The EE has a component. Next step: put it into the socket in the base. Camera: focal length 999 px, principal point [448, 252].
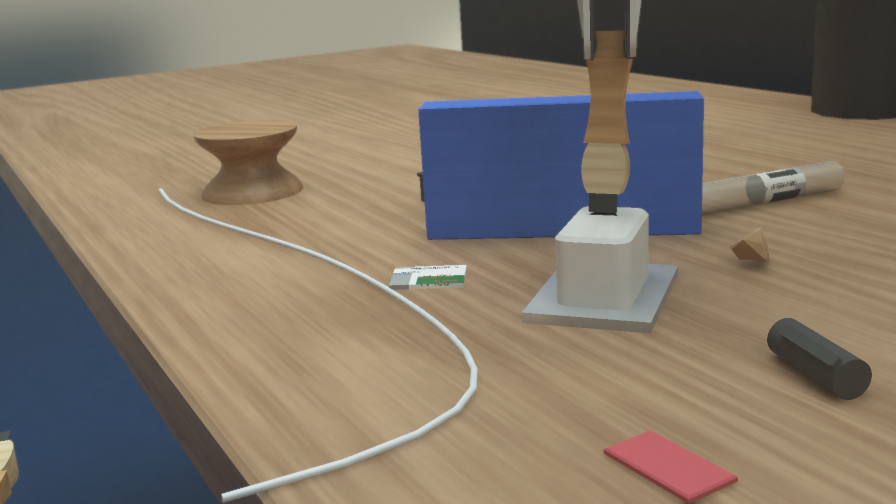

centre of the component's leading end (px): [604, 211]
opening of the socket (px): [604, 213]
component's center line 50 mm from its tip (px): [608, 86]
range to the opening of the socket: 40.9 cm
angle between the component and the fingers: 10°

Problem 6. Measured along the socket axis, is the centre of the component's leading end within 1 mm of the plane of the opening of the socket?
yes
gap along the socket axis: 0.6 mm
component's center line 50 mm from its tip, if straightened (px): [602, 88]
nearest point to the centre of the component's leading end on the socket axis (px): [604, 211]

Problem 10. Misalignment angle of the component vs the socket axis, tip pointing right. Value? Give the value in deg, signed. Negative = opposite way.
-3

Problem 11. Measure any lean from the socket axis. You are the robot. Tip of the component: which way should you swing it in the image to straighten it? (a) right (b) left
a

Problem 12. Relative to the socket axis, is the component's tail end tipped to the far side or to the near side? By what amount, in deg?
far side, 9°

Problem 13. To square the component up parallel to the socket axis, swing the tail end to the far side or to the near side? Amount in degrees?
near side, 9°

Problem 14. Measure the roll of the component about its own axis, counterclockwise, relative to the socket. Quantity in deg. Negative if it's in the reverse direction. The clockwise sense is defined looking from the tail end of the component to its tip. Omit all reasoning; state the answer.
-2
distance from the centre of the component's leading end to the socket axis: 0.1 mm
